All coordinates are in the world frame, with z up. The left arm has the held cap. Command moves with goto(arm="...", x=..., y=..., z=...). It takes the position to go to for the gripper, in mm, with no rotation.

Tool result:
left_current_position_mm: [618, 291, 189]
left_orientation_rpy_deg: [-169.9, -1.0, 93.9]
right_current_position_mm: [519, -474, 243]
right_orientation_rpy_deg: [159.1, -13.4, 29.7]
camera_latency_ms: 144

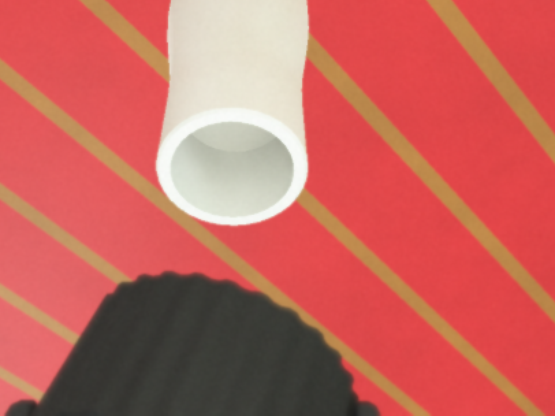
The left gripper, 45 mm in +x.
goto(arm="left", x=663, y=291, z=189)
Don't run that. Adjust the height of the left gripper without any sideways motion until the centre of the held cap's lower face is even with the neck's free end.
goto(arm="left", x=618, y=291, z=144)
